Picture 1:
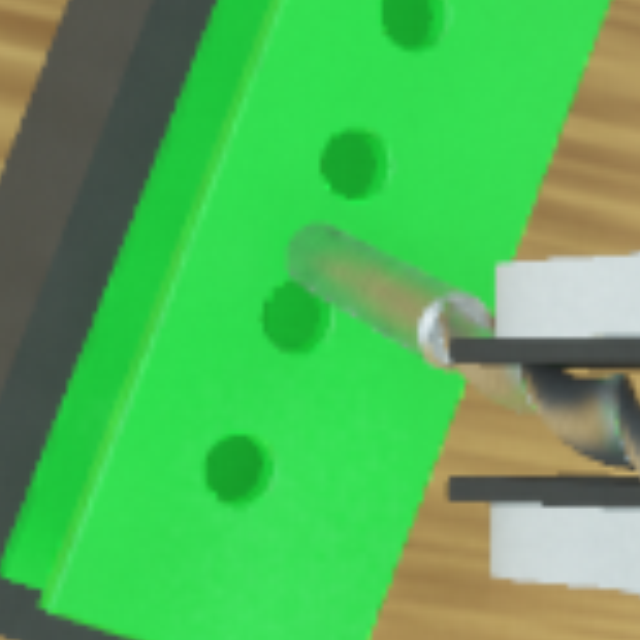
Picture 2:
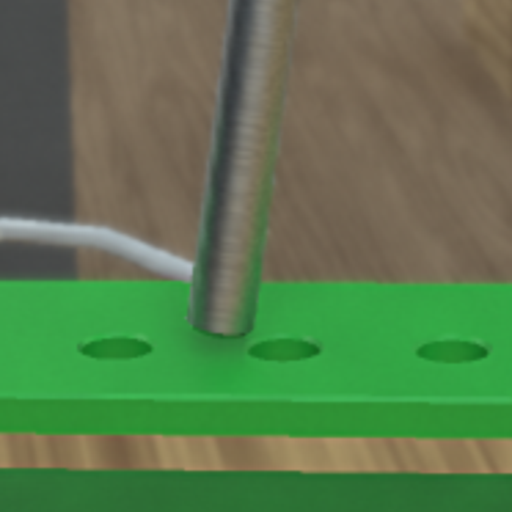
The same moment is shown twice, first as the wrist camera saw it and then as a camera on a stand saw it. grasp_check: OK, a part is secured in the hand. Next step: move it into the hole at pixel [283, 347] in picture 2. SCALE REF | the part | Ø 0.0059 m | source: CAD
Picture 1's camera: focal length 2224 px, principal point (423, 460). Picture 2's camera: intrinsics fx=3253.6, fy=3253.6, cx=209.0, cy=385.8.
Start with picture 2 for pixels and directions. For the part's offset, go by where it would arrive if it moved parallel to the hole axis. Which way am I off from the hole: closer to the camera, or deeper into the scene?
Closer to the camera.
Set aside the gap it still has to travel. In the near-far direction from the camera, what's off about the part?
It's too near the camera.
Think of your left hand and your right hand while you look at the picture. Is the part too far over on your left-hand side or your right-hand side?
It's too far over on the left-hand side.
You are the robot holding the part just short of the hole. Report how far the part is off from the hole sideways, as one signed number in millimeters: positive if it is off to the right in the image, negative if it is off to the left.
-5.5 mm
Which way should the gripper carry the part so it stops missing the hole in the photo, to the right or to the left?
It should carry it to the right.
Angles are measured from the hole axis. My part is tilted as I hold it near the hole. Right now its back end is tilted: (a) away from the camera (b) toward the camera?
a
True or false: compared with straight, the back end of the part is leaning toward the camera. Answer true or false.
false
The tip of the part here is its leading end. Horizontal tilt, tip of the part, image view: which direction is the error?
Left
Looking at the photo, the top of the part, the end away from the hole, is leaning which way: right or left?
right
